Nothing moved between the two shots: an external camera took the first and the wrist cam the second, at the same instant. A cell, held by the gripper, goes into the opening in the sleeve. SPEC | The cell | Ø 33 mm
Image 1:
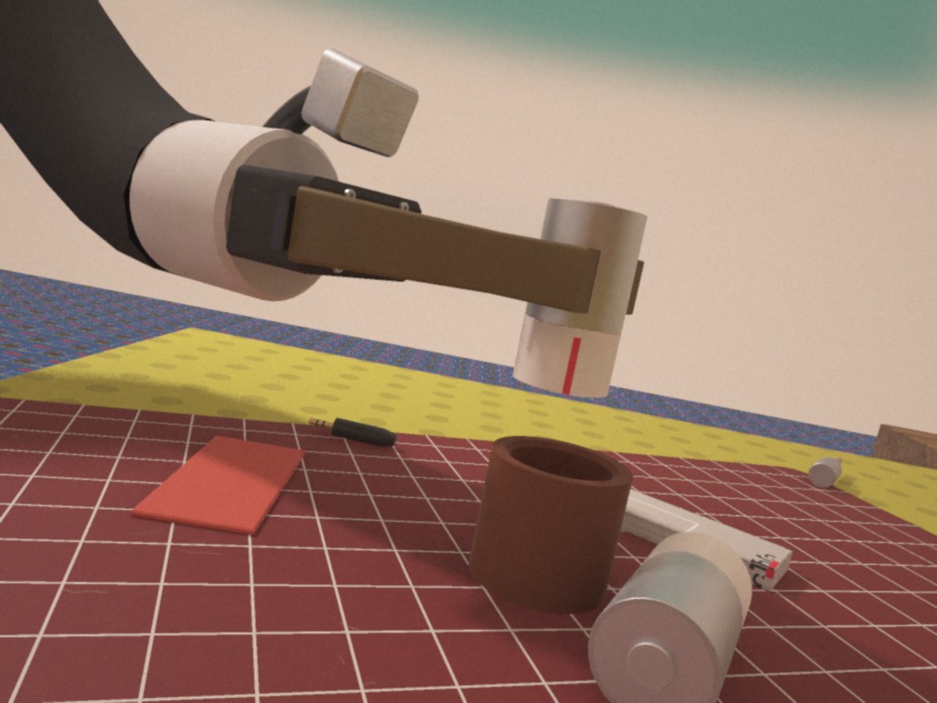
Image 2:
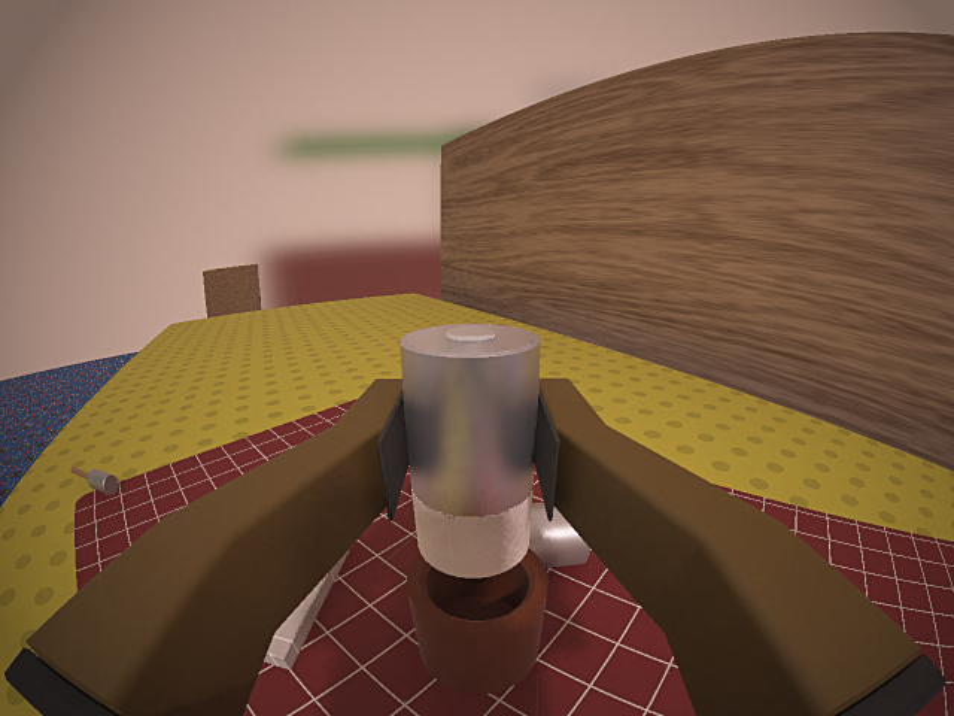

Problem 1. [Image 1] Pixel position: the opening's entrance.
[561, 458]
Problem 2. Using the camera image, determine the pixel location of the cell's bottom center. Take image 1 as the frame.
[559, 385]
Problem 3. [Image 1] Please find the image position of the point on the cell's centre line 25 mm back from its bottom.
[574, 313]
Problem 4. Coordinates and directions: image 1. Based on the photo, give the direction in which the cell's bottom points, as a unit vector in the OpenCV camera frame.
[-0.19, 0.97, 0.15]
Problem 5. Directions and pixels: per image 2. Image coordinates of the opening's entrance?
[477, 577]
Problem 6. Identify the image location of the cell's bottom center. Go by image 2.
[473, 539]
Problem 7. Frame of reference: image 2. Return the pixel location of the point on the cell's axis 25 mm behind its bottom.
[472, 469]
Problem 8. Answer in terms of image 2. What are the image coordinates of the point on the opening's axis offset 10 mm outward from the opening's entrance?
[476, 557]
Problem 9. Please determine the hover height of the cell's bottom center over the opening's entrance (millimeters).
24.3
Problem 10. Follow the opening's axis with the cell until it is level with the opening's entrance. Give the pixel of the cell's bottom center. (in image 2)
[475, 591]
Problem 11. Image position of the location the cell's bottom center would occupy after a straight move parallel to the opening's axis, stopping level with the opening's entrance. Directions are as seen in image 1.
[545, 452]
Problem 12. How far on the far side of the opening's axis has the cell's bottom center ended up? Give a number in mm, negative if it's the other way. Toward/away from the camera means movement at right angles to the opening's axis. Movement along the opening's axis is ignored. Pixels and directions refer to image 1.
3.2
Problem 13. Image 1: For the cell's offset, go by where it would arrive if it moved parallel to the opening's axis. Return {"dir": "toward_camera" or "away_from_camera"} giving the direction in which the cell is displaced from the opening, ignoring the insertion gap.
{"dir": "away_from_camera"}
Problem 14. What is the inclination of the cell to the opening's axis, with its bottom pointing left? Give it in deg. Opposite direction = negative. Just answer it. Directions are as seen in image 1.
0
